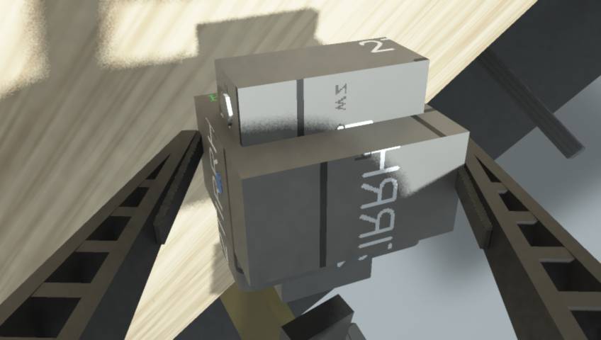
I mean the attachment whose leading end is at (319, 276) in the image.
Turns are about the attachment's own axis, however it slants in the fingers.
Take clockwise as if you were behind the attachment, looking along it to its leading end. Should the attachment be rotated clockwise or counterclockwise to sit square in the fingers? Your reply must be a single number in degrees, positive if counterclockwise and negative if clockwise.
-24

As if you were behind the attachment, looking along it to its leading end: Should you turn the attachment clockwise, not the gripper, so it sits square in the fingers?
Yes

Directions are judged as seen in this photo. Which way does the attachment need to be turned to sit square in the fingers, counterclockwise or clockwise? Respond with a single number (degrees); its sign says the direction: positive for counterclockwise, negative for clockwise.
-24

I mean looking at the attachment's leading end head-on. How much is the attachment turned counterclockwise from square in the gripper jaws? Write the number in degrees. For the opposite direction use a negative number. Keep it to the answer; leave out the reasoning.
-24
